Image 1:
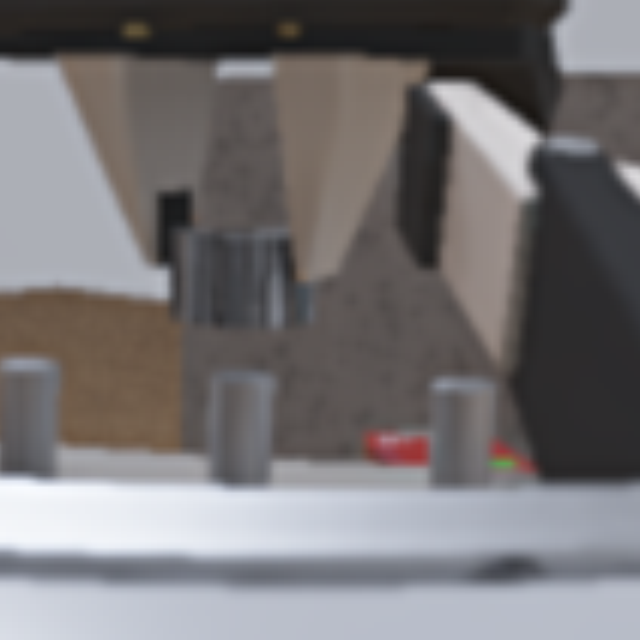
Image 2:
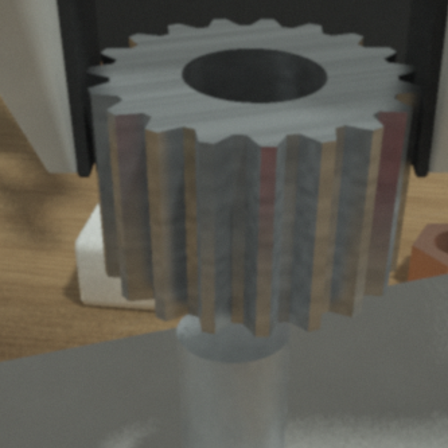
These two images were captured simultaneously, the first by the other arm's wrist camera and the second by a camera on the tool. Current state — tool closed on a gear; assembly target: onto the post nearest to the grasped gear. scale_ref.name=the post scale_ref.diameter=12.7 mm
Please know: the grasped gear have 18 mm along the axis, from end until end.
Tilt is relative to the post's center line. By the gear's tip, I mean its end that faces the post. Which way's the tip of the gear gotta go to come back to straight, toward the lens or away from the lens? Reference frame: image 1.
Away

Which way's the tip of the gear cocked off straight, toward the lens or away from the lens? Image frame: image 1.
Toward

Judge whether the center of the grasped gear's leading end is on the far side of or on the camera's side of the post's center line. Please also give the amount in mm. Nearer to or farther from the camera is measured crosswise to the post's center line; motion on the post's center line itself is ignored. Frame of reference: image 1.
Far side, 3.0 mm

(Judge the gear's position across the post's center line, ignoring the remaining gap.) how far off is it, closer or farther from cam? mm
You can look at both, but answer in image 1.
farther, 3.0 mm

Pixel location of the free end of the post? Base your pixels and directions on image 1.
[242, 376]

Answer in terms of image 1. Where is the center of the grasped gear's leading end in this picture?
[241, 320]

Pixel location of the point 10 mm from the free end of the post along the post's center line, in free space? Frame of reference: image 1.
[243, 328]

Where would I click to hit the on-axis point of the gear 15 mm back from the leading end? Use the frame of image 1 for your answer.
[243, 247]

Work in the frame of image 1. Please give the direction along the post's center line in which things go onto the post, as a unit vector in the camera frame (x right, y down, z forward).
[-0.02, 1.00, -0.01]

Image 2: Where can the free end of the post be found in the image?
[233, 330]

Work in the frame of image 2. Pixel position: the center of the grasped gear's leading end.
[250, 252]

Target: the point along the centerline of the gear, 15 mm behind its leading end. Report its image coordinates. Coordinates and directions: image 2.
[253, 107]

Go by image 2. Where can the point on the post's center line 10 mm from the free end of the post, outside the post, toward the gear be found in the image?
[233, 250]

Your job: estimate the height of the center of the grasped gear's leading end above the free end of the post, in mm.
11.1 mm

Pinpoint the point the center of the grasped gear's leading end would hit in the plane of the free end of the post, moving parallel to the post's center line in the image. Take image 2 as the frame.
[249, 342]

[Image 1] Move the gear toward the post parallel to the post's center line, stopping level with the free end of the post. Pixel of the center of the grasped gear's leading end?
[240, 373]

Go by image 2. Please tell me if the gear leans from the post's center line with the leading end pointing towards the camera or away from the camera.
Away

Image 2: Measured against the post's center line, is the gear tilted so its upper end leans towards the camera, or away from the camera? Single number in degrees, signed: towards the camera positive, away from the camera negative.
1.8
